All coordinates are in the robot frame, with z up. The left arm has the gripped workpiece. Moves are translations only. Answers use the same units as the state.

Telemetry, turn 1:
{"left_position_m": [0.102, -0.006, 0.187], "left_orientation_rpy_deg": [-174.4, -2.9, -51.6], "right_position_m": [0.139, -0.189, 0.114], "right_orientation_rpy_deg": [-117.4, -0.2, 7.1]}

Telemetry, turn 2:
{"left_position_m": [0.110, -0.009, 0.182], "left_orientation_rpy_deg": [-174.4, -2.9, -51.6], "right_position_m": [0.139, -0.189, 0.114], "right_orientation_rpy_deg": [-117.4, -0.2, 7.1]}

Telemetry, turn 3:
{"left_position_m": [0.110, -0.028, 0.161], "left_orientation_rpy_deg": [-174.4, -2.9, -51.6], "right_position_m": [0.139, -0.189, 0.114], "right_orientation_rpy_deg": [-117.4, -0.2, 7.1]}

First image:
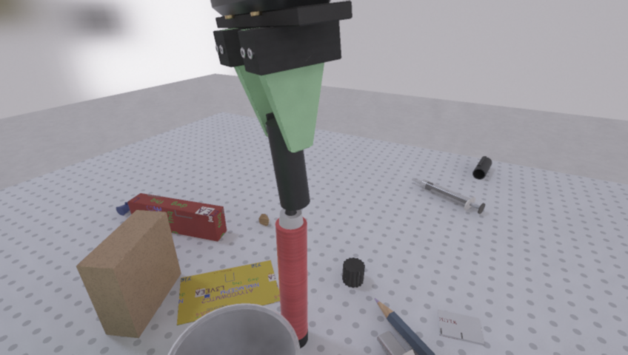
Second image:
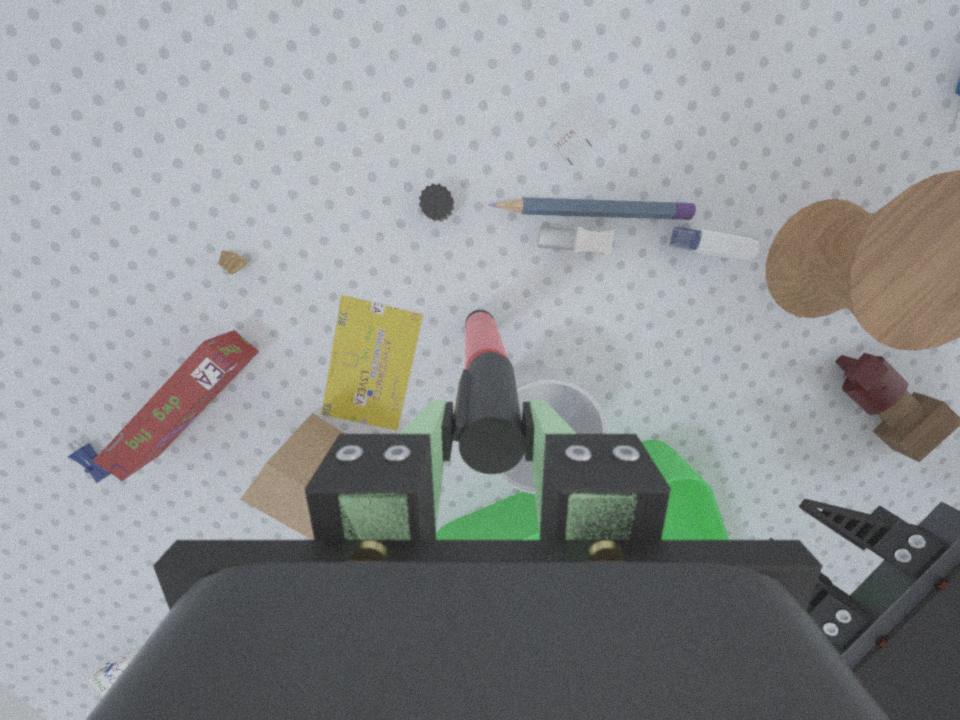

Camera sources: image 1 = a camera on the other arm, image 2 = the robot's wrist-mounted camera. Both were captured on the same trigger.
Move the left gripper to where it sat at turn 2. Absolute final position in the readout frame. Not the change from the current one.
[0.110, -0.009, 0.182]

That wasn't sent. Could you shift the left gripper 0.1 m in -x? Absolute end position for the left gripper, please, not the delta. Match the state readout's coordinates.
[0.010, -0.028, 0.161]
